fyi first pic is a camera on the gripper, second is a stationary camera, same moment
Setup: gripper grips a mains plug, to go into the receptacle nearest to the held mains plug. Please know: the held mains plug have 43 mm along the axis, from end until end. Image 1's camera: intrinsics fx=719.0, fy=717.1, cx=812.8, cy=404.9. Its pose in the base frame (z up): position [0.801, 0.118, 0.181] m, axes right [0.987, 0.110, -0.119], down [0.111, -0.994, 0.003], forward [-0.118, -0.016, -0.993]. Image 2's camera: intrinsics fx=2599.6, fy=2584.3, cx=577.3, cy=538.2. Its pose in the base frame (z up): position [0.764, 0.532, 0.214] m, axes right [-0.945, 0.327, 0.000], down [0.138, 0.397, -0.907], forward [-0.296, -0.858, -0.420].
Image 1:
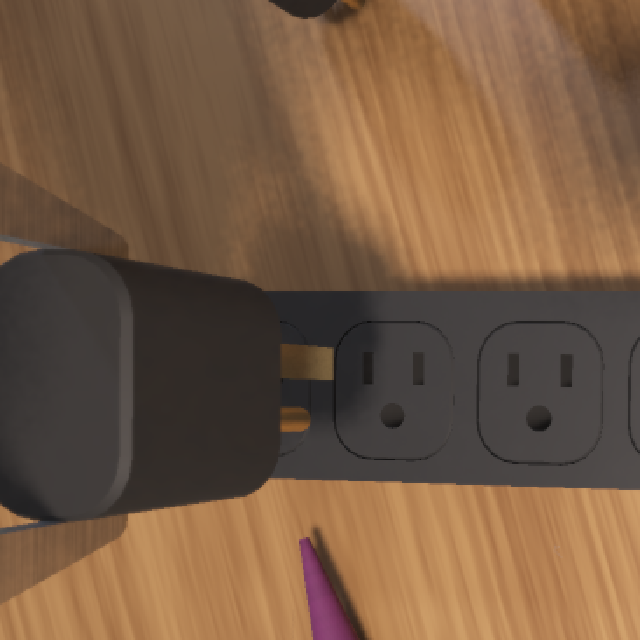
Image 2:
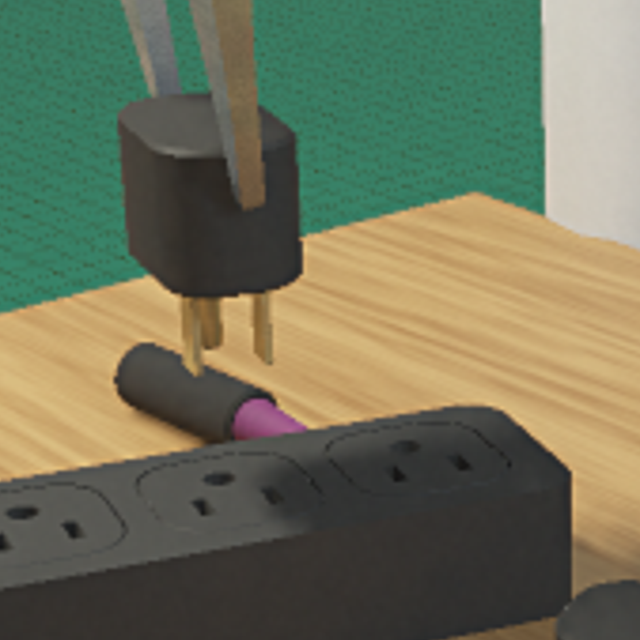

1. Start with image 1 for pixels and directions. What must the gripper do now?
It's lined up and straight, so push it straight in.
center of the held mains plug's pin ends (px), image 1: (301, 389)
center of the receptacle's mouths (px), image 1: (392, 390)
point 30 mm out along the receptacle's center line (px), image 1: (283, 387)
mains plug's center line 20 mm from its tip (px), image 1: (204, 388)
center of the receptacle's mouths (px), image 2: (229, 490)
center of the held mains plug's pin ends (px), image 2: (220, 356)
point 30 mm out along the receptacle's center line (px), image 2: (219, 334)
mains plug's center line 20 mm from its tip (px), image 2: (213, 247)
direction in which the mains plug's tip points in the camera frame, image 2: [0.00, 0.91, 0.42]
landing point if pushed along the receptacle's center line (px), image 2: (228, 489)
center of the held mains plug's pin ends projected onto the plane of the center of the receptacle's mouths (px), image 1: (392, 391)
